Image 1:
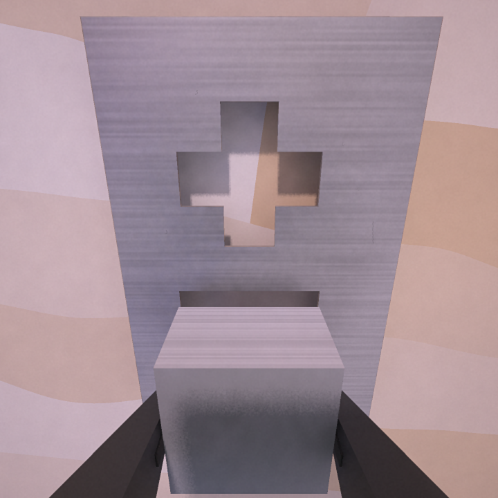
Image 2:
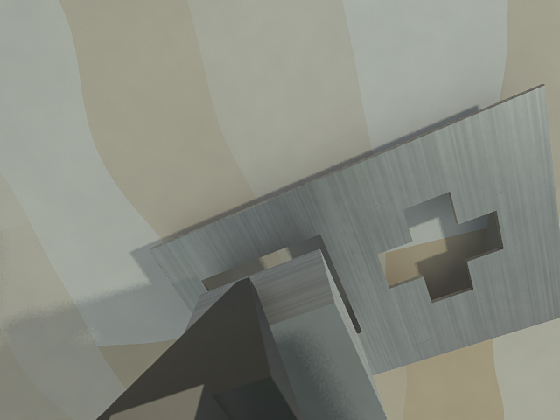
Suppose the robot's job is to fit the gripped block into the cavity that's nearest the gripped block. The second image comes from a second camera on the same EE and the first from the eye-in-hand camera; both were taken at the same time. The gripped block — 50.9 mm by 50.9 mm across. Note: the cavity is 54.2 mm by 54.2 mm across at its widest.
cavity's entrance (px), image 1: x=249, y=349
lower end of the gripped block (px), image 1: x=249, y=363
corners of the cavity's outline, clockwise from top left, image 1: x=179, y=291, x=319, y=291, x=309, y=398, x=188, y=398
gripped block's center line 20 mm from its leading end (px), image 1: x=249, y=406
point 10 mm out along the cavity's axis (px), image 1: x=249, y=366
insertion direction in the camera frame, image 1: [0.00, -0.35, 0.94]
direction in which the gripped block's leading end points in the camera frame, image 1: [0.00, -0.35, 0.94]
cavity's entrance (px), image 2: x=284, y=307
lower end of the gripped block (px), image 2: x=284, y=320
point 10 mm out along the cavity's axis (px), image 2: x=285, y=323
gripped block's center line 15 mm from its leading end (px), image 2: x=284, y=350
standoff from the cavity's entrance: 8.3 mm
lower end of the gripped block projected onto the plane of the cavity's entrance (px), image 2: x=284, y=307
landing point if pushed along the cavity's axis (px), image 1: x=248, y=349

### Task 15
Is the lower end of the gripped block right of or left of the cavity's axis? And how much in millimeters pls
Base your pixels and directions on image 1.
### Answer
0.2 mm left

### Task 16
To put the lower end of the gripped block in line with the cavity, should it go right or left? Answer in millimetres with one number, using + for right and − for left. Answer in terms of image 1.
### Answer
+0.2
